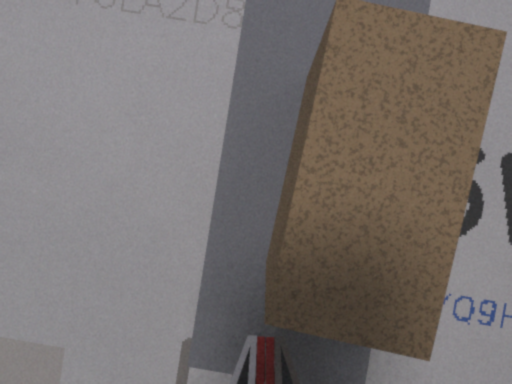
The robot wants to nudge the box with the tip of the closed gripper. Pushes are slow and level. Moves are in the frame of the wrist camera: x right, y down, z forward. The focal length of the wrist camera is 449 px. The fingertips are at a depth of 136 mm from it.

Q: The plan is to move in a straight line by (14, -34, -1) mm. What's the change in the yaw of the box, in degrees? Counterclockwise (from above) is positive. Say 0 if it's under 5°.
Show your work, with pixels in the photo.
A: The push goes from (265, 352) to (313, 241).
In the photo, it goes mostly up.
The center of mass is at (351, 180). Projected to the push's height, it's at (339, 180).
The push's line passes through the center of mass.
Pushing up, through the center of mass, slides it with almost no turn.
Answer: 0

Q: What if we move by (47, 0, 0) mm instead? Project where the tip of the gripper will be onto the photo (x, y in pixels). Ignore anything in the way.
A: (419, 352)
